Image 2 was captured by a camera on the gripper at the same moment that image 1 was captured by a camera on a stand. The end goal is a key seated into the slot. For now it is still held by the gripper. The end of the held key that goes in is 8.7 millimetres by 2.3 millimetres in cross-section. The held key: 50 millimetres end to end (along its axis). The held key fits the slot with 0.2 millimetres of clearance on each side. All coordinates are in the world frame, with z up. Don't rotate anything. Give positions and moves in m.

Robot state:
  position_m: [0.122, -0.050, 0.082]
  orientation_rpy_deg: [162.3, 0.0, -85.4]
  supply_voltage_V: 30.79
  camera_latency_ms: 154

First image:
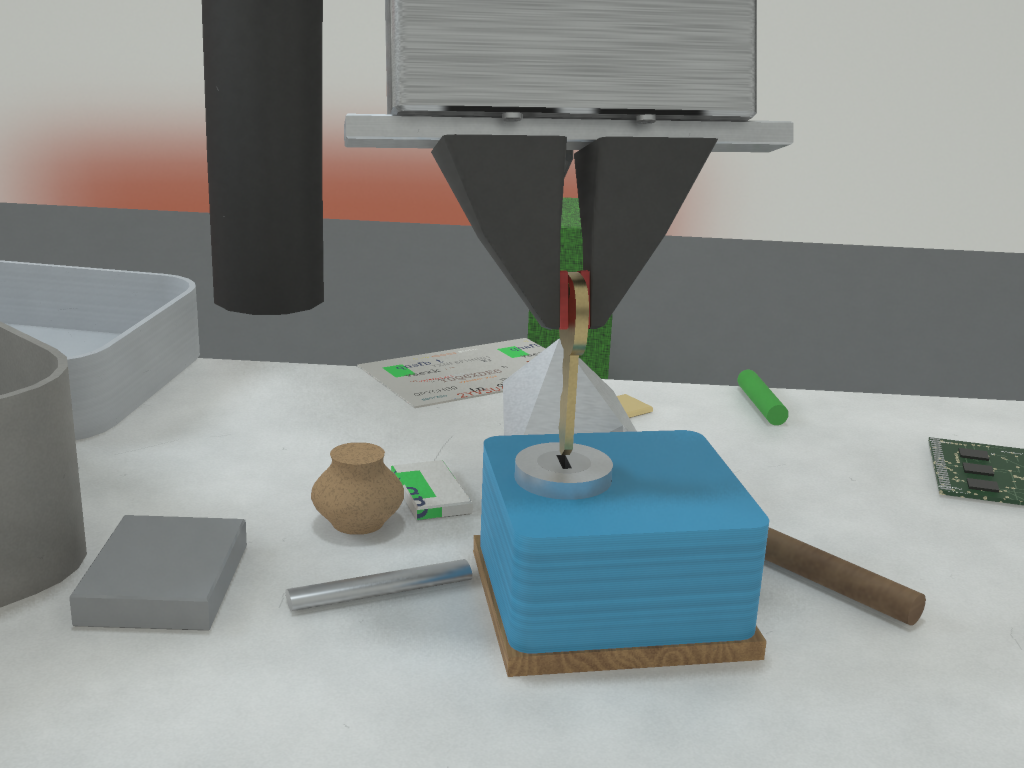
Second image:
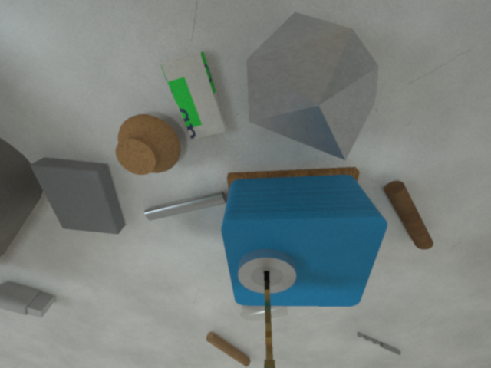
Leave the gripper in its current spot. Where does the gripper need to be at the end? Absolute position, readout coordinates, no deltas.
[0.122, -0.050, 0.082]
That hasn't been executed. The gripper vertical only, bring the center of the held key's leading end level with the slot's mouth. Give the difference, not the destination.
[0.000, 0.000, -0.003]
